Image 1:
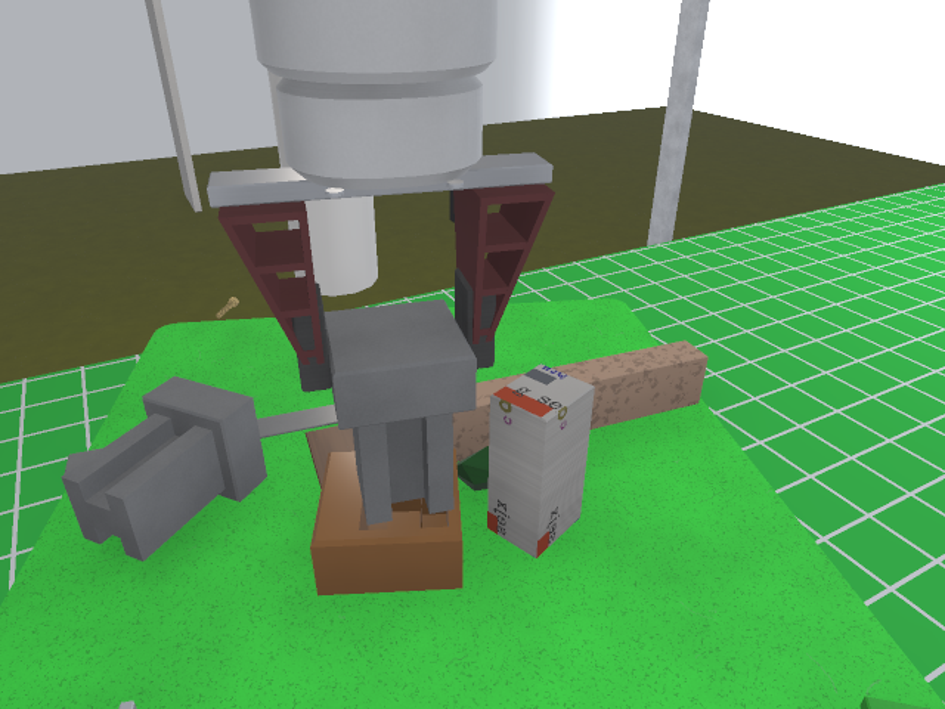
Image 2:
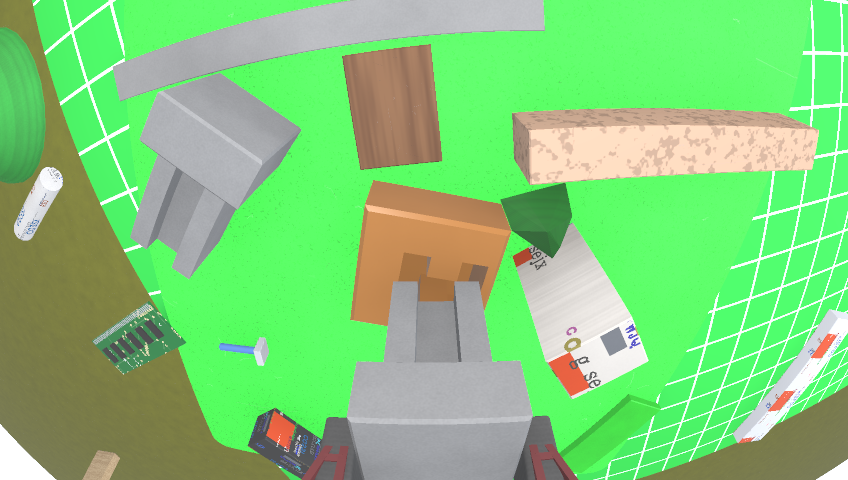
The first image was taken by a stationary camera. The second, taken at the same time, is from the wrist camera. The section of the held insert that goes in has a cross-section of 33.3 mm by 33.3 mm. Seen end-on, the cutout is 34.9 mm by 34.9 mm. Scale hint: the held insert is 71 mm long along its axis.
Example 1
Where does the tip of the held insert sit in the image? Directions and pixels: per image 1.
(403, 489)
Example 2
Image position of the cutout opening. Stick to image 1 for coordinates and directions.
(404, 498)
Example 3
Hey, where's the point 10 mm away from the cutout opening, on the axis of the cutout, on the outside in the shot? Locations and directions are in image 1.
(403, 479)
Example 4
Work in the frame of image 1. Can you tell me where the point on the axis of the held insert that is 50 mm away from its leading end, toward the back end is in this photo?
(397, 383)
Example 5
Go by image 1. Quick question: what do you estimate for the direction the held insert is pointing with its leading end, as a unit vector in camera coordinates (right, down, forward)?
[-0.01, 0.87, 0.49]
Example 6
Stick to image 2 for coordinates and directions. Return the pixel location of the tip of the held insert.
(435, 315)
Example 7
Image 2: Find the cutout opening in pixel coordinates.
(437, 294)
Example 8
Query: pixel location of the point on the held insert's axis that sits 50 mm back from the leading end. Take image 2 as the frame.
(437, 412)
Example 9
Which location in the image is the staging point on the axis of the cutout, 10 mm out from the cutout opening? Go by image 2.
(438, 308)
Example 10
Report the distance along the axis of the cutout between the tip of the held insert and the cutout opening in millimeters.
9 mm
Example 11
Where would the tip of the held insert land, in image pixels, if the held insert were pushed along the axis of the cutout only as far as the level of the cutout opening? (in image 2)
(435, 302)
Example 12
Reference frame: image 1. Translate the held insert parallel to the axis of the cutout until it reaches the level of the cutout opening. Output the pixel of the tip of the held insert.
(404, 505)
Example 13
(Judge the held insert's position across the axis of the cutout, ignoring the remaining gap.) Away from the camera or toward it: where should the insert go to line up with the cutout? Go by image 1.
Away from it
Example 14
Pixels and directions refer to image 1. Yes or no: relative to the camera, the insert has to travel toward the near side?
No
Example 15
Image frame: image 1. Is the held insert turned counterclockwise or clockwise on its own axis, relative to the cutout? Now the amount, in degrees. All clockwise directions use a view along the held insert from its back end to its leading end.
counterclockwise, 11°
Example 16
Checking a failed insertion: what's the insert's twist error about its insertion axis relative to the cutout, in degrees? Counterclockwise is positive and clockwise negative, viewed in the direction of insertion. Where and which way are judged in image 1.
11°
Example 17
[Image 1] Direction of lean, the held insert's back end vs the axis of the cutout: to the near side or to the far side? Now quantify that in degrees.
0°
